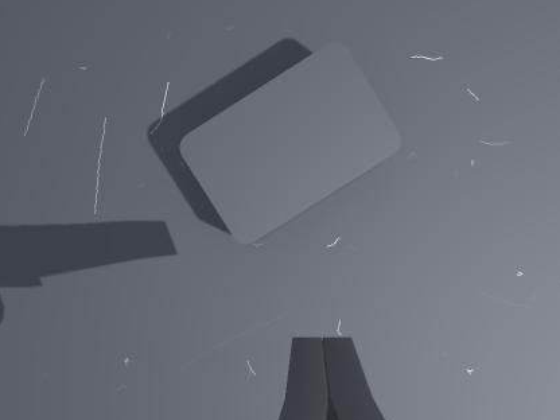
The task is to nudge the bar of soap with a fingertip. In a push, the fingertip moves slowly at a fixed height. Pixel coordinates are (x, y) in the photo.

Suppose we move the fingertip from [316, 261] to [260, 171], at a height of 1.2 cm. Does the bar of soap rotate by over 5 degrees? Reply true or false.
true
